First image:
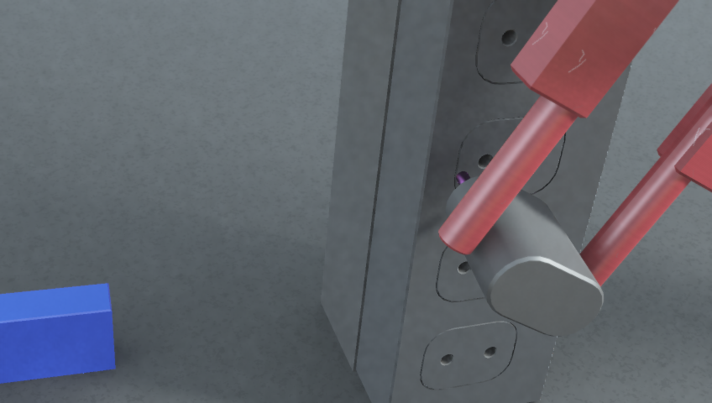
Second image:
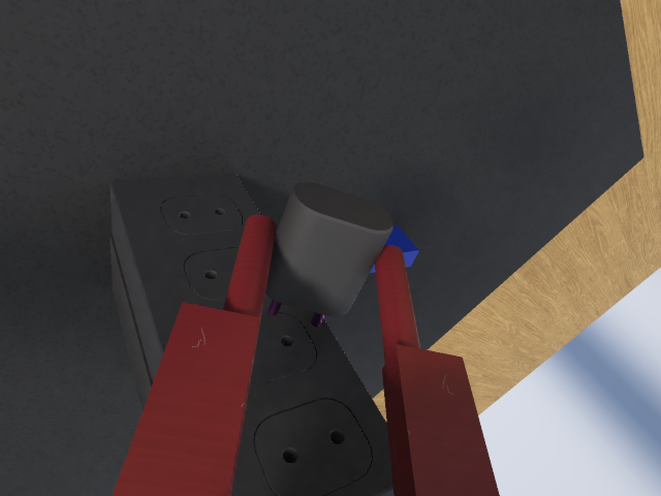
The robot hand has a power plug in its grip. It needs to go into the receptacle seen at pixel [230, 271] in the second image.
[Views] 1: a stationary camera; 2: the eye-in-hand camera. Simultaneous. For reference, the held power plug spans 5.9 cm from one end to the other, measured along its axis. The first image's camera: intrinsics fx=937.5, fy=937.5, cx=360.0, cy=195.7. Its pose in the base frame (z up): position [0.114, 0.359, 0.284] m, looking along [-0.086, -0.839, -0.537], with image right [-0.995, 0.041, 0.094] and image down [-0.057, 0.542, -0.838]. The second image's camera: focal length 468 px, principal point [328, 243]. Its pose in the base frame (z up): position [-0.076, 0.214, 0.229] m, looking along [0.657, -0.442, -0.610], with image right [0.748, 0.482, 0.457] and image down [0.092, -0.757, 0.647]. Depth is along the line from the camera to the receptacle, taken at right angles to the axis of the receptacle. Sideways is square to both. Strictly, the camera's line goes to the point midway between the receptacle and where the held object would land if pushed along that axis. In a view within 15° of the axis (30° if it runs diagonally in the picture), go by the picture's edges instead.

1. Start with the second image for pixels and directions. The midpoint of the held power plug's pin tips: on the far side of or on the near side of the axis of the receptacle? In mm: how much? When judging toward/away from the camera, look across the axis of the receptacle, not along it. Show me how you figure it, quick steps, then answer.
The second image: leading end at [293, 318], receptacle at [230, 271]
The first image: leading end at [483, 186], receptacle at [488, 264]
Let g be the gap along the axis, d the offset away from the second image's camera, and s the offset to the right in the second image
s ≈ 32.2 mm
In the second image it looks -15.7 mm out along the axis: 0.72 g + 0.69 d - 0.07 s = -15.7
In the first image it looks 13.9 mm across the axis (right is positive): -0.93 d - 0.37 s = 13.9
Solving: g = 7.9 mm, d = -27.8 mm
Answer: Near side, 27.8 mm
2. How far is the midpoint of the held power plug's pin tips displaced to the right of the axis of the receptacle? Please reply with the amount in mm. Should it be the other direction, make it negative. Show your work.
Leading end at [293, 318], receptacle at [230, 271]
Gap along the axis ≈ 7.9 mm
Pushed straight in, it lands at [290, 330]
Its miss has a component of 71.3 px right
Scale that way ≈ 2.21 px/mm
Offset = 71.3 / 2.21 = 32.3 mm
Answer: 32.3
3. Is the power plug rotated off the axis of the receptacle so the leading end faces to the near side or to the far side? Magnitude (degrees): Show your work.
If it were straight, the power plug would be seen about 42° from end-on
It's seen about 47° from end-on
Its rear end leans 47 - 42 = 5° to the far side, so its leading end points to the near side
Answer: Near side, 5°
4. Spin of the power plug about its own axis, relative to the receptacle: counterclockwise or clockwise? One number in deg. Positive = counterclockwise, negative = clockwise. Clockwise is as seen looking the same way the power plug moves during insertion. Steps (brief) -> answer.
Across its leading end, its midline runs from [267, 311] to [319, 325]
Matched to the receptacle, that would run from [269, 321] to [316, 315]
So it's rolled about 29° clockwise
Answer: -29
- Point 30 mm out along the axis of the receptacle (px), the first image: [525, 316]
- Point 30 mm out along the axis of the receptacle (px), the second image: [238, 222]
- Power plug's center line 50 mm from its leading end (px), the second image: [335, 225]
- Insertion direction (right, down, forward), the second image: [-0.25, 0.75, 0.61]
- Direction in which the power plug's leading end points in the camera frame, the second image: [-0.35, 0.77, 0.54]
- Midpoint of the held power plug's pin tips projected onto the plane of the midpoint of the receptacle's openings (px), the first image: [473, 174]
